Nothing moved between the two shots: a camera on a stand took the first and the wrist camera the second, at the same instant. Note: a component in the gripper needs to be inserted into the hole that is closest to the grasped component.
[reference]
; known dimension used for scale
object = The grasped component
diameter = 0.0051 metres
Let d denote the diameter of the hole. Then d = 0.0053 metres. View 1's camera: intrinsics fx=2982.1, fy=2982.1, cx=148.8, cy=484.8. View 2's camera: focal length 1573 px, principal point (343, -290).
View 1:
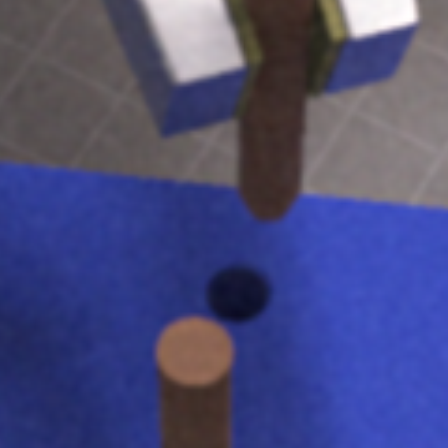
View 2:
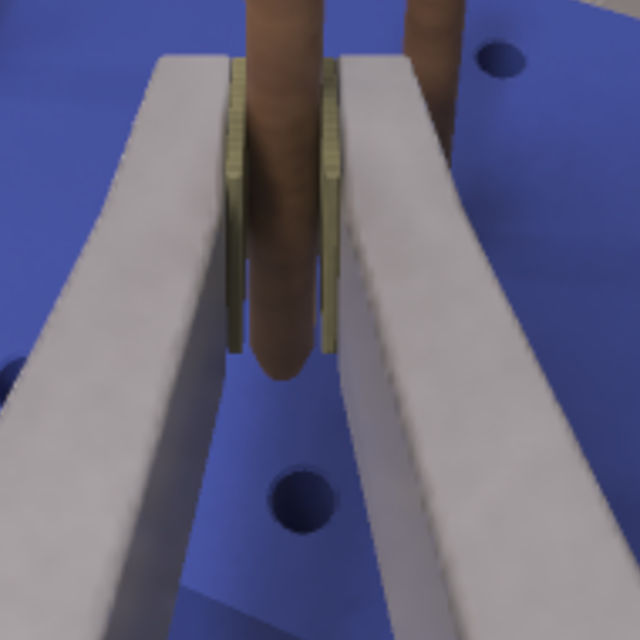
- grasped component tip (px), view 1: (268, 204)
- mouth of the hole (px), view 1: (236, 292)
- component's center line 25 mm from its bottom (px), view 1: (275, 23)
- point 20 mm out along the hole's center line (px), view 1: (239, 165)
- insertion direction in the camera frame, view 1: [0.02, 0.43, 0.90]
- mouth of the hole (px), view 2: (303, 499)
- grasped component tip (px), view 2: (281, 361)
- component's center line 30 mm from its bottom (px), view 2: (284, 95)
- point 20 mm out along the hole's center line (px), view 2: (306, 355)
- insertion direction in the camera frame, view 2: [-0.03, 0.82, 0.57]
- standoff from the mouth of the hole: 1.63 cm
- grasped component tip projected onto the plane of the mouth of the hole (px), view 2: (281, 476)
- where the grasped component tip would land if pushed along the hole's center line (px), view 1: (265, 305)
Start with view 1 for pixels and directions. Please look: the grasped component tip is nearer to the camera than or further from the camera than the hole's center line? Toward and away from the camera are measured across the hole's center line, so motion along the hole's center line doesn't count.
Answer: nearer
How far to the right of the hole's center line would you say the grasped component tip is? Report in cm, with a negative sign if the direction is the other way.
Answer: 0.24
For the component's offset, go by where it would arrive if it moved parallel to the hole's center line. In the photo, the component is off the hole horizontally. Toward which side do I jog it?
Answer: The left side
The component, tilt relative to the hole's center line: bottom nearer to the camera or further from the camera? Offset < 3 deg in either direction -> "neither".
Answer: neither
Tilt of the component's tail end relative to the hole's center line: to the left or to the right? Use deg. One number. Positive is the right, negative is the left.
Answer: 0
